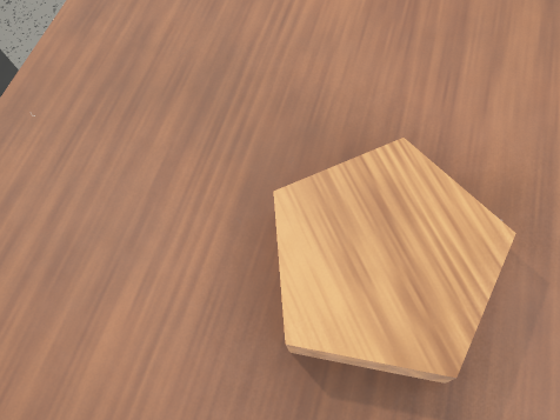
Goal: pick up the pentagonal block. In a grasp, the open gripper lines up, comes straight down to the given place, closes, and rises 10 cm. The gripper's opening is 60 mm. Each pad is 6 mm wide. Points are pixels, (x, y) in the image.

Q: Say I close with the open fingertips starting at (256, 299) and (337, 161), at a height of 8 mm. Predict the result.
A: It slips out as the fingers close.
